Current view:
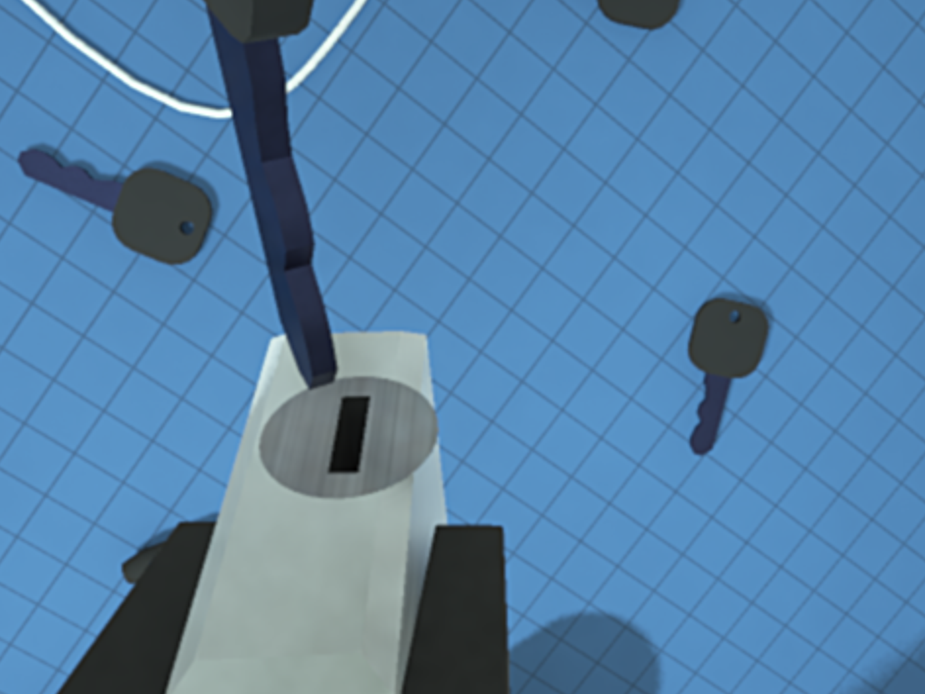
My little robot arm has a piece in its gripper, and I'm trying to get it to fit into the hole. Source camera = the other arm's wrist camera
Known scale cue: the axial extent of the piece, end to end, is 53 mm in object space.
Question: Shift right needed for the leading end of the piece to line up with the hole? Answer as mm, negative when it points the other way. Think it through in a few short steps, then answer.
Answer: Tip at (316, 376), hole at (350, 433)
Gap along the axis ≈ 6.3 mm
Pushed straight in, it lands at (329, 434)
Its miss has a component of 20.7 px left
Scale that way ≈ 12.2 px/mm
Offset = 20.7 / 12.2 = 1.7 mm
=> 1.7
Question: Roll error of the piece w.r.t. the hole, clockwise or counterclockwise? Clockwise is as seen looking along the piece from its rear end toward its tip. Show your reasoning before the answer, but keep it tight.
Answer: Across its tip, its midline runs from (303, 380) to (328, 373)
Matched to the hole, that would run from (303, 377) to (328, 376)
So it's rolled about 27° counterclockwise
=> counterclockwise
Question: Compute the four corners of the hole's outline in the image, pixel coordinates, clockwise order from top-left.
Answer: (341, 397), (370, 396), (359, 473), (327, 474)
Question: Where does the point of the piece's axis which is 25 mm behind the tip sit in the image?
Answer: (248, 60)
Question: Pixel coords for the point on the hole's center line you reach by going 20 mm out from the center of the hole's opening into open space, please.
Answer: (307, 224)
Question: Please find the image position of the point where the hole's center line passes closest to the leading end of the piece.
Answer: (338, 375)
